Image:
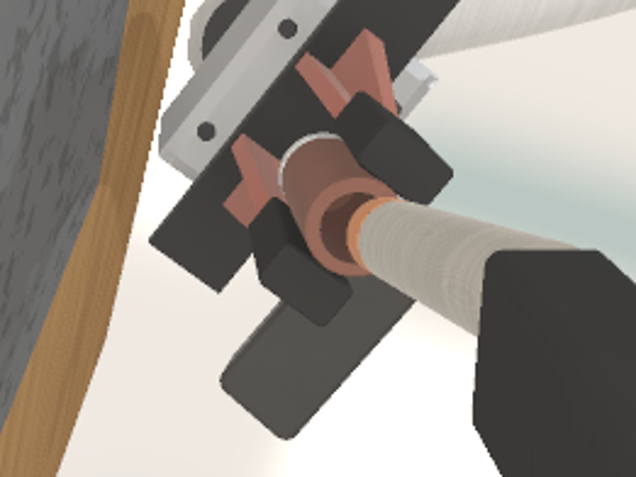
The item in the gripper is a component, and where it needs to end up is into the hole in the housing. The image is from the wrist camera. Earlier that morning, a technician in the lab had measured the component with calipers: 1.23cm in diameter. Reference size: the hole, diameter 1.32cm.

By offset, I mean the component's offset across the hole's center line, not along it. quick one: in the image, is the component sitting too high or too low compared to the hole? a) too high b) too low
a
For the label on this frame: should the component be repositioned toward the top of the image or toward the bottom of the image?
Bottom
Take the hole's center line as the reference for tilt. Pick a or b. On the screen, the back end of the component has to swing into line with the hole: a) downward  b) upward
a
